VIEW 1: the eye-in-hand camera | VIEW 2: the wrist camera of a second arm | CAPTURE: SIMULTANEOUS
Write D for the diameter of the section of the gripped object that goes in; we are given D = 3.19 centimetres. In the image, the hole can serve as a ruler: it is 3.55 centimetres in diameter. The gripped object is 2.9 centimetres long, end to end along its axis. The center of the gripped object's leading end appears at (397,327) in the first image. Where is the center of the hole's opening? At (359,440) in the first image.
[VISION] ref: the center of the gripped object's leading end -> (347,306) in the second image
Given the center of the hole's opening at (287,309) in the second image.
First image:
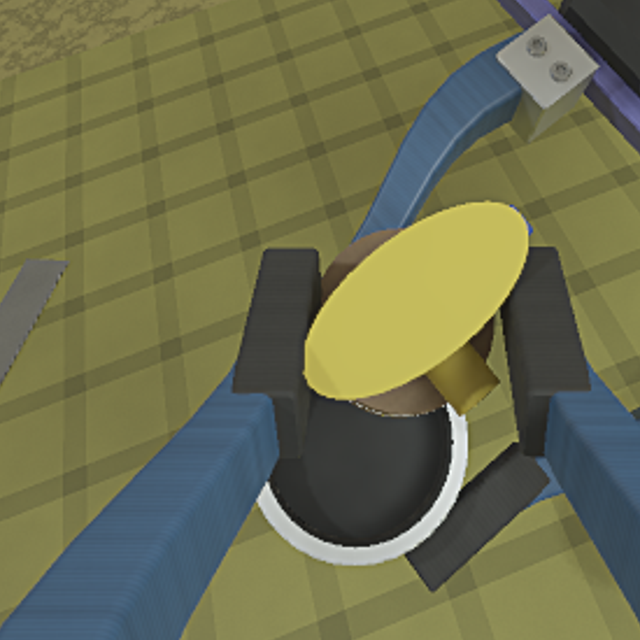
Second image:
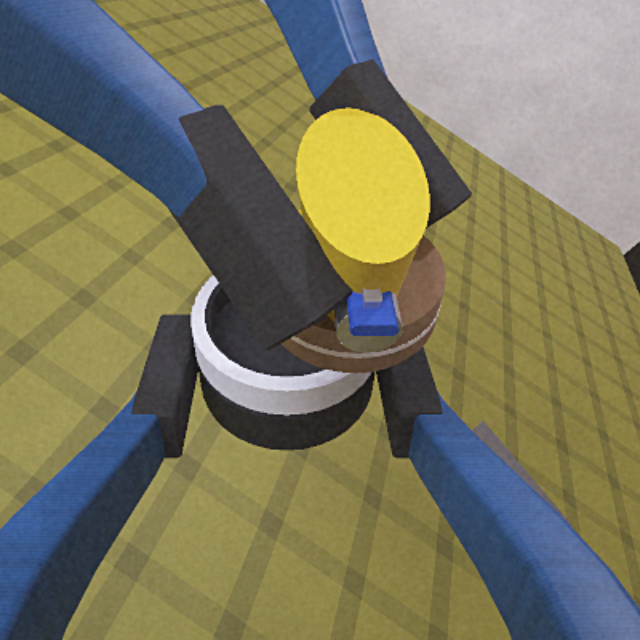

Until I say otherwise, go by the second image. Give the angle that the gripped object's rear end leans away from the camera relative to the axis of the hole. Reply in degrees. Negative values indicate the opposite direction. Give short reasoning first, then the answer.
If it were straight, the gripped object would be seen about 45° from end-on
It's seen about 44° from end-on
Its rear end leans 45 - 44 = 1° towards the camera, so its leading end points away from the camera
Final answer: -1
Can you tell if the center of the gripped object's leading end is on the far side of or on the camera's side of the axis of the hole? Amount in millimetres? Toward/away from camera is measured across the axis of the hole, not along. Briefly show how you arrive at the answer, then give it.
Leading end at (347,306), hole at (287,309)
Gap along the axis ≈ 17.7 mm
Pushed straight in, it lands at (341,366)
Its miss has a component of 54.0 px towards the camera
Scale that way ≈ 3.51 px/mm
Offset = 54.0 / 3.51 = 15.4 mm
Final answer: Camera's side, 15.4 mm
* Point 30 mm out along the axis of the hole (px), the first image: (372,432)
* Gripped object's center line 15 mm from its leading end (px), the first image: (408,312)
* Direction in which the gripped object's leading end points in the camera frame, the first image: [-0.14, 0.39, 0.91]
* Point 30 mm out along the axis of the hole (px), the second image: (287,201)
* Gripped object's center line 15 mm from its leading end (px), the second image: (353,243)
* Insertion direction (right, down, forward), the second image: [0.00, 0.78, 0.63]
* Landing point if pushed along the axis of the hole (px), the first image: (387,342)
